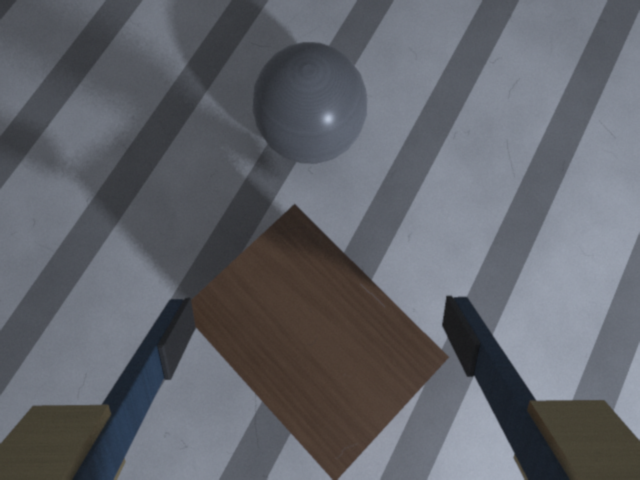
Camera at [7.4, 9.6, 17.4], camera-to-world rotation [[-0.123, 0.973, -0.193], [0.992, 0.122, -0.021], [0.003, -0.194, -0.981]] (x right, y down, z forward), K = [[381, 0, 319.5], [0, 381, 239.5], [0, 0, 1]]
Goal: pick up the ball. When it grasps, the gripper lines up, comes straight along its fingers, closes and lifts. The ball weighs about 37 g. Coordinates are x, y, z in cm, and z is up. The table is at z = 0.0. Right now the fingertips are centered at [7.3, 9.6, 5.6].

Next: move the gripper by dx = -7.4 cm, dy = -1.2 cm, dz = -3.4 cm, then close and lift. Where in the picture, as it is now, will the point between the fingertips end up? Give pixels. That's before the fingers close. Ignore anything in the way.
[312, 135]

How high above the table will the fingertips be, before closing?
2.2 cm

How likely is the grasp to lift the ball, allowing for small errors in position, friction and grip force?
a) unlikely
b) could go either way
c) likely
c
